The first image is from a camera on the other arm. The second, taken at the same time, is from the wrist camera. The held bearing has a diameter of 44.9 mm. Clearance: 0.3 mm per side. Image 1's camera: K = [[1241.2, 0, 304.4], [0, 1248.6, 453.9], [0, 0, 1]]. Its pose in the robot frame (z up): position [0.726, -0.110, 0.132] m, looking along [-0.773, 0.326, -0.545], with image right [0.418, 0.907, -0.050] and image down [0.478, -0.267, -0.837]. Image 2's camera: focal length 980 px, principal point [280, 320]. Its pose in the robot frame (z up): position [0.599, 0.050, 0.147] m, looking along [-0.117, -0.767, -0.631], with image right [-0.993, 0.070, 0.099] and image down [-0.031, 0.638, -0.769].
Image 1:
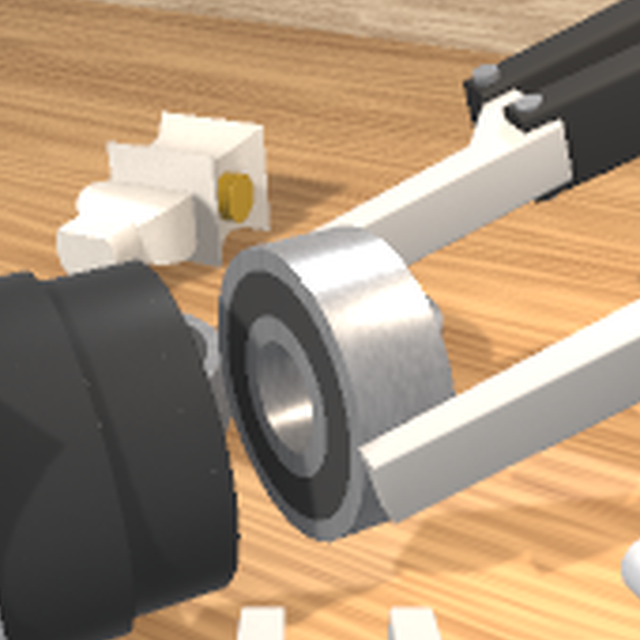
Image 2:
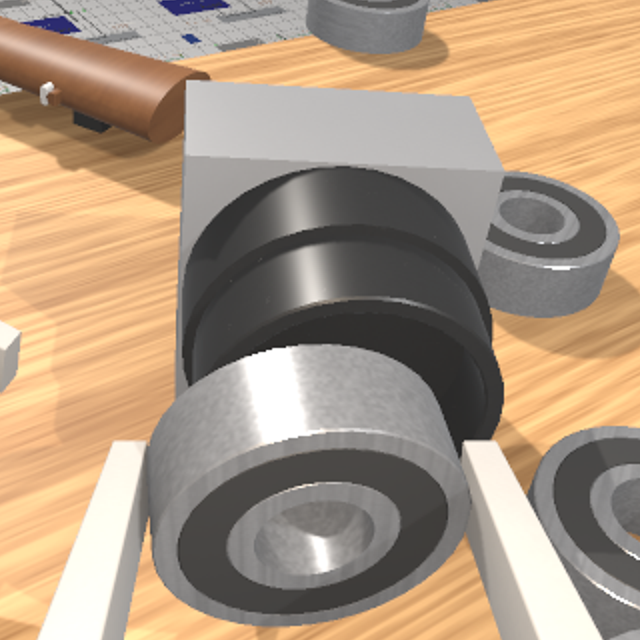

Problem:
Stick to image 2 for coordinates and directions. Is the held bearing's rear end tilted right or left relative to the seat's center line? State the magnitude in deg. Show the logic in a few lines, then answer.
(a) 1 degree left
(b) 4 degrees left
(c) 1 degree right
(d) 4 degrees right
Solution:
Leading end at [296, 453]
10 mm back along its center line: [307, 507]
If it were straight, that would be at [302, 505]
The difference has a component of 5.1 px right
At about 7.0 px/mm, that's 5.1 / 7.0 = 0.7 mm
Its rear end leans asin(0.7 / 10) = 4° that way, so its leading end points left
So: d
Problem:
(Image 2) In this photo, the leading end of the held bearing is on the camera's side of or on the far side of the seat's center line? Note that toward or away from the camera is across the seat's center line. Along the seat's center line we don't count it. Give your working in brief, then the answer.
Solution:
Image 2: leading end at [296, 453], seat at [349, 419]
Image 1: leading end at [284, 397], seat at [176, 426]
Let g be the gap along the axis, d the offset away from image 2's camera, and s the offset to the right in image 2
s ≈ -9.1 mm
In image 2 it looks 3.7 mm out along the axis: 0.72 g + 0.69 d + 0.03 s = 3.7
In image 1 it looks 16.5 mm out along the axis: 0.97 g - 0.17 d - 0.17 s = 16.5
Solving: g = 13.9 mm, d = -8.7 mm
So: camera's side
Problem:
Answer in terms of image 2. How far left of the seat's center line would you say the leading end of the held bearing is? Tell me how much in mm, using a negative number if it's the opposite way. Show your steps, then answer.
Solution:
Leading end at [296, 453], seat at [349, 419]
Gap along the axis ≈ 13.9 mm
Pushed straight in, it lands at [289, 389]
Its miss has a component of 55.6 px left
Scale that way ≈ 6.1 px/mm
Offset = 55.6 / 6.1 = 9.1 mm
So: +9.1
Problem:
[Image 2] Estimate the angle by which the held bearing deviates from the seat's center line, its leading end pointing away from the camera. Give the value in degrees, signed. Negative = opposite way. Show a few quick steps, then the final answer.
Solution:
If it were straight, the held bearing would be seen about 48° from end-on
It's seen about 51° from end-on
Its rear end leans 51 - 48 = 3° away from the camera, so its leading end points towards the camera
So: -3
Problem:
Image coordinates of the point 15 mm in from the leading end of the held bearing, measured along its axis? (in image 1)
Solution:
[370, 372]
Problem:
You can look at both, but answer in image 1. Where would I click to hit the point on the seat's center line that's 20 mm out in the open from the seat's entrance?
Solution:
[294, 393]
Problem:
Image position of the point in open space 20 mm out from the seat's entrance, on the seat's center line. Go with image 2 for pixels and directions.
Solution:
[366, 514]
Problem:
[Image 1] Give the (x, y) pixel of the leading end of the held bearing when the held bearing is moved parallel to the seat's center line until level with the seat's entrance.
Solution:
[196, 422]
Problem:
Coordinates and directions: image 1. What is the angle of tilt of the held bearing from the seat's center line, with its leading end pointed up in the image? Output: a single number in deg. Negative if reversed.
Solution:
-1
